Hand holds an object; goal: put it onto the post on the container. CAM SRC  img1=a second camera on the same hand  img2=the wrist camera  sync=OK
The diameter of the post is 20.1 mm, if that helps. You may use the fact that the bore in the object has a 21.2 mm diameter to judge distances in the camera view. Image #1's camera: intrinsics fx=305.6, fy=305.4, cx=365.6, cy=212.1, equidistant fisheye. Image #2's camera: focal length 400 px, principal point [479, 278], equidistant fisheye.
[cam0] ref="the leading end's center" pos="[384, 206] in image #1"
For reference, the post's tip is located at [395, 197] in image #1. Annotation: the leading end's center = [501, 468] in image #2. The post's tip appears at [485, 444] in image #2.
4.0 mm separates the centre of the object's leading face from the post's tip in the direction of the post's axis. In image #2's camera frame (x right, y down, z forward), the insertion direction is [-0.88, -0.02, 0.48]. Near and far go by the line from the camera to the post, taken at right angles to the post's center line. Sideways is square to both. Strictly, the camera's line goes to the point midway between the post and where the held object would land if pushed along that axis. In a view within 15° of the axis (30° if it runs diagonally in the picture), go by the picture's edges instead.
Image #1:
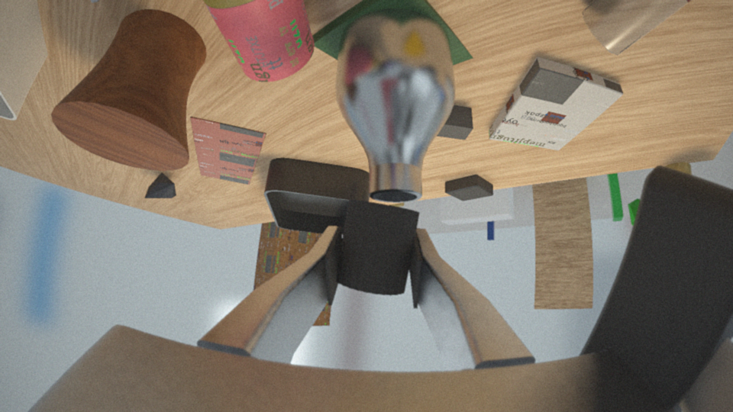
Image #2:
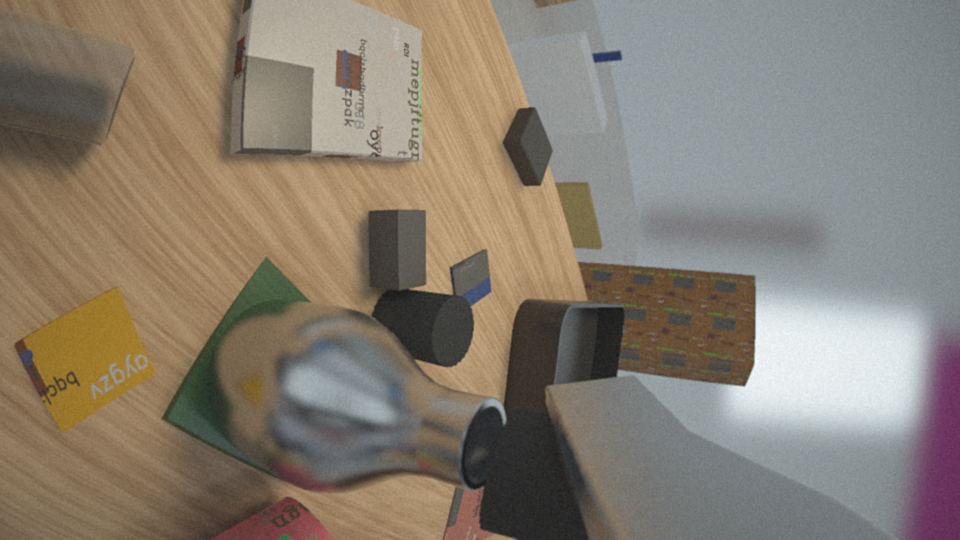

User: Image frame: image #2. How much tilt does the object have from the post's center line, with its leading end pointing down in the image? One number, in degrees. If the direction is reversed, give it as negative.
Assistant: -1
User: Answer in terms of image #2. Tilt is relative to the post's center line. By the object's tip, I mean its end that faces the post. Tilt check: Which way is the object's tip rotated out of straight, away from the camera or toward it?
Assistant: The tip is rotated 12° toward the camera.
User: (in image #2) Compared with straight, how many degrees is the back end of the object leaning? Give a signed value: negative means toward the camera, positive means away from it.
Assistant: +12°
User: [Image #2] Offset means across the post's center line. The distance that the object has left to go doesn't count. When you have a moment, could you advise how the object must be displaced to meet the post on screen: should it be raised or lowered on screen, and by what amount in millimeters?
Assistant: Raised, 4.1 mm
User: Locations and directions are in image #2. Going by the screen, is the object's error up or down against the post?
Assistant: The error is down on the screen.
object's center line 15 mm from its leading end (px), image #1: [377, 246]
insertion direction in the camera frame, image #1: [0.03, -0.98, 0.19]
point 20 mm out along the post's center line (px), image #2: [582, 464]
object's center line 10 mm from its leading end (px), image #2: [550, 480]
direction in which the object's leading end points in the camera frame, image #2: [-0.94, -0.14, 0.31]
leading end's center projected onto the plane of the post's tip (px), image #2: [483, 464]
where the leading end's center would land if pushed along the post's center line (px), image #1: [384, 195]
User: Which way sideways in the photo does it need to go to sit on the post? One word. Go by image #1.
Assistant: right
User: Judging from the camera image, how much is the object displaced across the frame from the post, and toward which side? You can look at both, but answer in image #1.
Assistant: 4.0 mm toward the left
